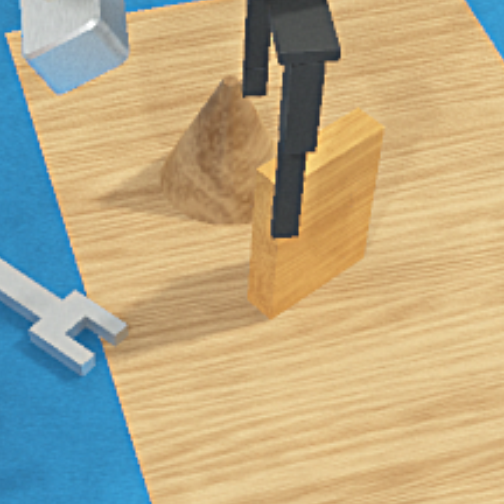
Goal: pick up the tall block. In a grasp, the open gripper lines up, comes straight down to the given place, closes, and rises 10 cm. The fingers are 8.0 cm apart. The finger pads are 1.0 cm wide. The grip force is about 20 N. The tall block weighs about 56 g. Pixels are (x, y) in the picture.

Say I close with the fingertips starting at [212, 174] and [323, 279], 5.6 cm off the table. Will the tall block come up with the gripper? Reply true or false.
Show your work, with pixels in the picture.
Way in: clear.
The fingers overlap it by 3.2 cm from their tips.
Width at the pads: 1.6 cm
Once gripped, the pads press on it head-on.
Weight: about 56 g
Center of mass: [313, 216], 2.9 cm horizontally from the middle of where it's gripped
The pads can hold that.
Answer: true
